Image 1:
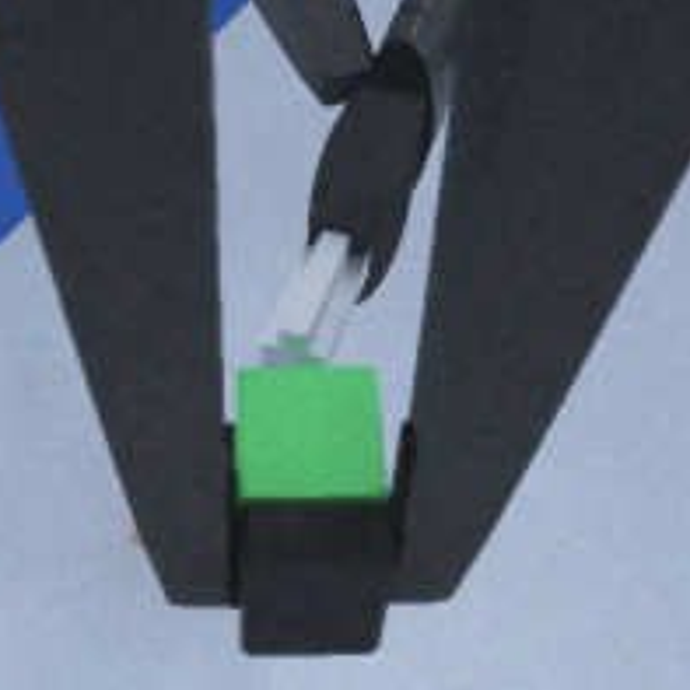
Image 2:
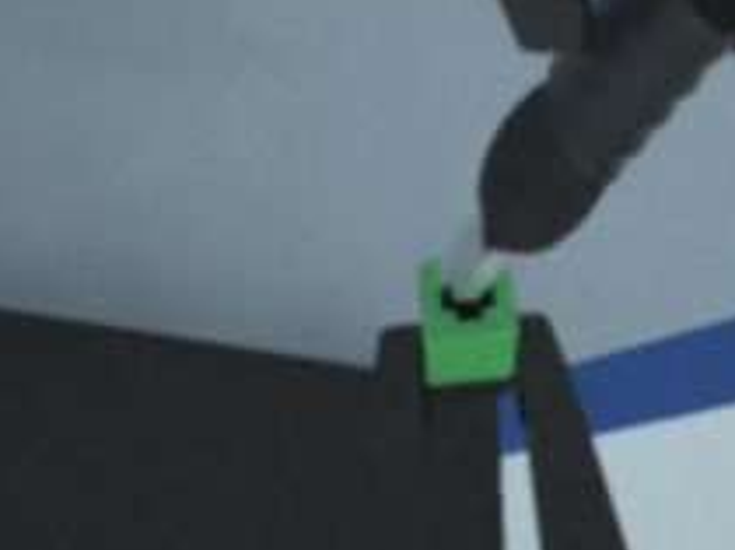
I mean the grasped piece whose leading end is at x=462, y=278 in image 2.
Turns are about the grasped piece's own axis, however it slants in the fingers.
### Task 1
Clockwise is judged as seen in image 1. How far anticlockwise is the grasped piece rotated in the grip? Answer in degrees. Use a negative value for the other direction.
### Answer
-9
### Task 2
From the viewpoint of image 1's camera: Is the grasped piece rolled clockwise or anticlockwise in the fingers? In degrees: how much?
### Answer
9° clockwise
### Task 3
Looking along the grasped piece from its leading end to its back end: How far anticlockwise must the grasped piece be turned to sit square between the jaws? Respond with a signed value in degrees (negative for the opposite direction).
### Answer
+9
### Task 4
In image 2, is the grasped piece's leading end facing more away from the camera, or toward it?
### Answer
Away
